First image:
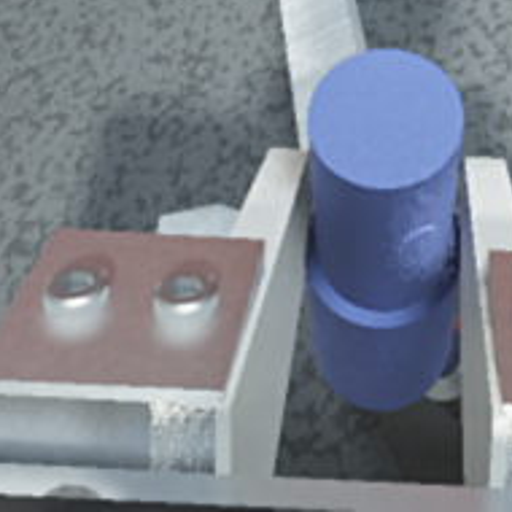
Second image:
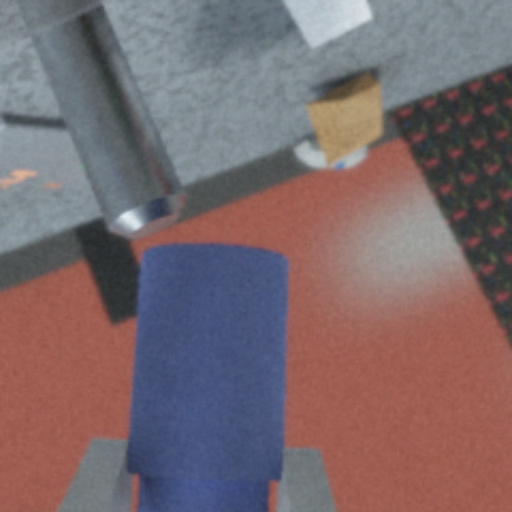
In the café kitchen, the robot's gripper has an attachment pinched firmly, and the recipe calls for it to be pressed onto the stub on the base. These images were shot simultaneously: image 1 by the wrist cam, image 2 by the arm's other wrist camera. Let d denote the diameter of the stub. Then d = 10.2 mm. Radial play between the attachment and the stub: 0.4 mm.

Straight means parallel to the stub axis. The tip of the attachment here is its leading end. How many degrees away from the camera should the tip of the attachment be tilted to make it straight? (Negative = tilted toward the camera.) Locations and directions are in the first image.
-21°

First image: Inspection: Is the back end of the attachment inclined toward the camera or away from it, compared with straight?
The back end is inclined 21° toward the camera.

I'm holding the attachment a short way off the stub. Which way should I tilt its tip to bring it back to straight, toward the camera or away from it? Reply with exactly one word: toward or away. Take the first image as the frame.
toward

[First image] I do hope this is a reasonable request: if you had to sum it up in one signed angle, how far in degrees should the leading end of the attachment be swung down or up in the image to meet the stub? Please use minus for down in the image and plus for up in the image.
+17°

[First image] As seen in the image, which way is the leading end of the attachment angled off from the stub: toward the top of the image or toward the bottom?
bottom

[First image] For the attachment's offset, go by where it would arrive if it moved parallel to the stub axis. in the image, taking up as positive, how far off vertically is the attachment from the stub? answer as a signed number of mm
-3.2 mm

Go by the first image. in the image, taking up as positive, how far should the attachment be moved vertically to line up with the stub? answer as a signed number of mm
+3.2 mm

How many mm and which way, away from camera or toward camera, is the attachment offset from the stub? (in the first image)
4.4 mm away from the camera.

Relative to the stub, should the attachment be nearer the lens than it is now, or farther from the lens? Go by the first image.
Nearer
